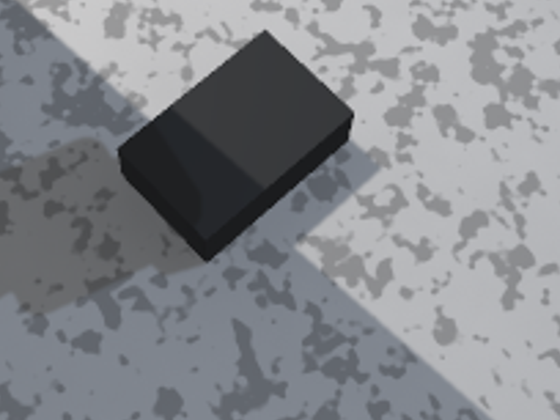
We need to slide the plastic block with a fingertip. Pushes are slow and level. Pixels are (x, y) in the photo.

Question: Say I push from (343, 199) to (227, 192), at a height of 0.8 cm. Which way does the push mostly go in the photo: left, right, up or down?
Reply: left

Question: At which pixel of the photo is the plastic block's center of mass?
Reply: (236, 144)

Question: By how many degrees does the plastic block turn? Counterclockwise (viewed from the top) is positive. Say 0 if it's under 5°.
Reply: -24
